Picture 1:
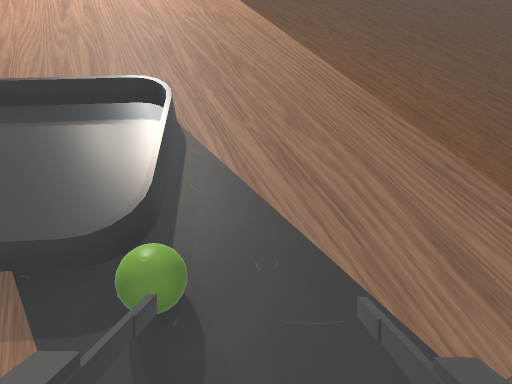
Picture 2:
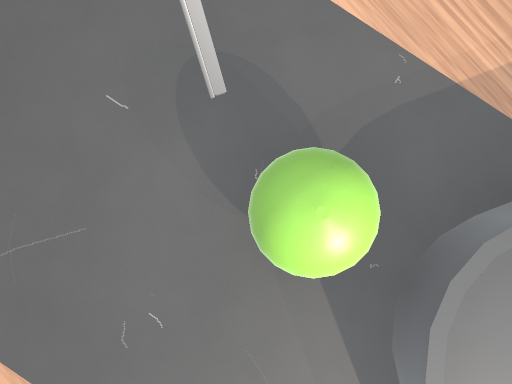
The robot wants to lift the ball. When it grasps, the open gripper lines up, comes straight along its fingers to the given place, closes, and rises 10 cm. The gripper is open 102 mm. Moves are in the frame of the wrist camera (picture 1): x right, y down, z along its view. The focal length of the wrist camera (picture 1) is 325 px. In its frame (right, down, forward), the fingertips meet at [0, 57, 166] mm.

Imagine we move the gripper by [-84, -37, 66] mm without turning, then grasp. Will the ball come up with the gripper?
No.
